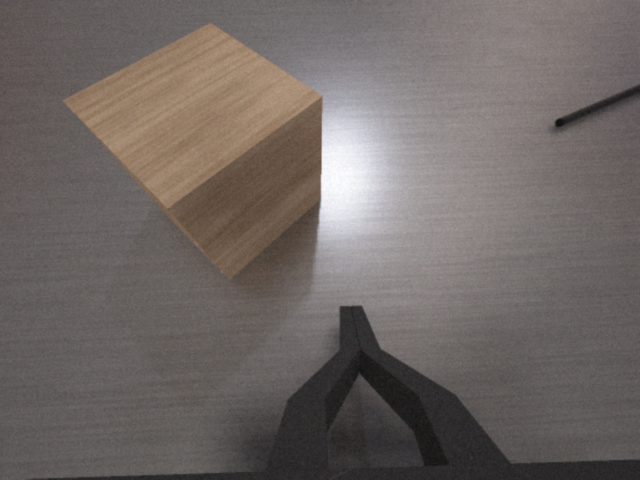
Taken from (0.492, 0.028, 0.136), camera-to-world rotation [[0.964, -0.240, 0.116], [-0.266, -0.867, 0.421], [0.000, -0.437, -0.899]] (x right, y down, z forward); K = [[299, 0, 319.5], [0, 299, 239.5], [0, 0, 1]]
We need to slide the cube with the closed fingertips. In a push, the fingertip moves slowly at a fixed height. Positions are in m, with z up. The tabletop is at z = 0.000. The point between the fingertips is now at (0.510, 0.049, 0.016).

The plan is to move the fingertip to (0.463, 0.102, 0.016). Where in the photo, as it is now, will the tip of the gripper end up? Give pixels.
(215, 230)

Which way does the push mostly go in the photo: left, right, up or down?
left

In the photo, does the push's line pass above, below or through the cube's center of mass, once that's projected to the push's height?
Below it

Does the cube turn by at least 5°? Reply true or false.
true

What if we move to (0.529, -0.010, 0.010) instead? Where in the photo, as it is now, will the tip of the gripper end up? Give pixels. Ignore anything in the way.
(454, 474)

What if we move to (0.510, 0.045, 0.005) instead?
(350, 329)

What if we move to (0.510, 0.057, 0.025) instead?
(345, 289)
